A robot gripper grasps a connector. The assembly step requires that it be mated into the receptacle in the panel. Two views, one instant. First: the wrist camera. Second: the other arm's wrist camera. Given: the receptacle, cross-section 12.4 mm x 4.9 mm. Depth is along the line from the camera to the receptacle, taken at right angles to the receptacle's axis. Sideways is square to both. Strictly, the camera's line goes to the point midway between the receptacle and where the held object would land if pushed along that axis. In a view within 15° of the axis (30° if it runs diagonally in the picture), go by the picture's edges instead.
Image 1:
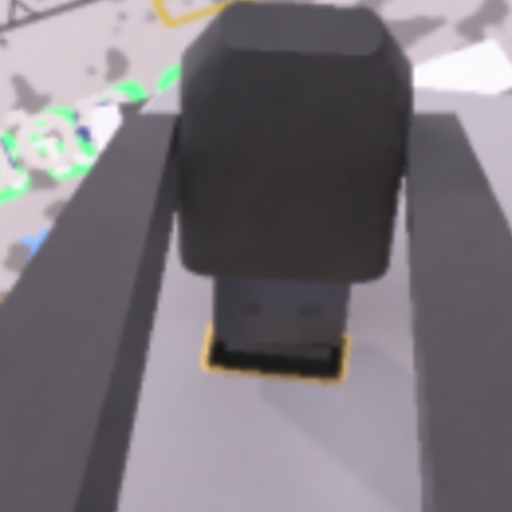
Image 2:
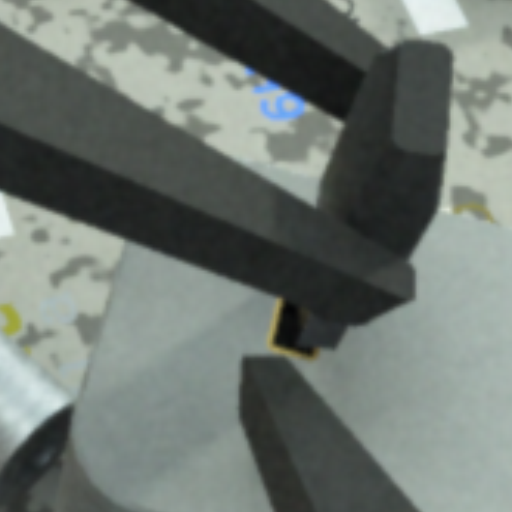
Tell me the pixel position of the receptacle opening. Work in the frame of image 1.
(276, 351)
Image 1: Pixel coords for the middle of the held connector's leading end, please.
(278, 324)
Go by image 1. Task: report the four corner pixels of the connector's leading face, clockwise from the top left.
(213, 300), (344, 306), (344, 347), (211, 342)
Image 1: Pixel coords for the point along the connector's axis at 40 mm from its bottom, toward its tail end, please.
(300, 31)
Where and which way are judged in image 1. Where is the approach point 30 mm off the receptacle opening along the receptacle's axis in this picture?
(264, 149)
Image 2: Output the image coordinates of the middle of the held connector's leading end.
(320, 300)
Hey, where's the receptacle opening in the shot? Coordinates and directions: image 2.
(302, 306)
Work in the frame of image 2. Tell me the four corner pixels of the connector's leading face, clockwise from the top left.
(305, 250), (345, 257), (336, 351), (295, 344)
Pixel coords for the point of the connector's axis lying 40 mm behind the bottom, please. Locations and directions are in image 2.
(421, 98)
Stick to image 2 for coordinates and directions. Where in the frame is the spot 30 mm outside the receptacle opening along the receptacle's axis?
(370, 149)
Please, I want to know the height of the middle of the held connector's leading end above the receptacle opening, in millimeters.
2.2 mm
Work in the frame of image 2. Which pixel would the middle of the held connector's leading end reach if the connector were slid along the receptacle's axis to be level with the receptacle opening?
(316, 310)
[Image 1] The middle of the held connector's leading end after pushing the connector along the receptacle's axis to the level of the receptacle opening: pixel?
(279, 337)
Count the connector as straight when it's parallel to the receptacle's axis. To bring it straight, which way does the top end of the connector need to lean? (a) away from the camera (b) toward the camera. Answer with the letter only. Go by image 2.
a
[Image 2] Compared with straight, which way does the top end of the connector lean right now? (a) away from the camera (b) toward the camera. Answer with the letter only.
b
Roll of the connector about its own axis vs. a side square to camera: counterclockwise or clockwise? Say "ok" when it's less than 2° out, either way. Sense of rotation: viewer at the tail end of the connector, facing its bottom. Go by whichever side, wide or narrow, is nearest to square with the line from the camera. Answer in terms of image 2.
counterclockwise
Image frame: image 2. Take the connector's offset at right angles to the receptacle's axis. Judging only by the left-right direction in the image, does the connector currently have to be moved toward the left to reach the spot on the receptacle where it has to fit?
Yes
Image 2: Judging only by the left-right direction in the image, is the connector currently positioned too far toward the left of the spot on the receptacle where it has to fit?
No
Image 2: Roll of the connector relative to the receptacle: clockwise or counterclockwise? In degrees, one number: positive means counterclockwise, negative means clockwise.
+7
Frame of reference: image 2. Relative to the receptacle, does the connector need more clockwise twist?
Yes.
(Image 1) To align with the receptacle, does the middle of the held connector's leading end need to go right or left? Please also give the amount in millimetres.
left, 0.3 mm
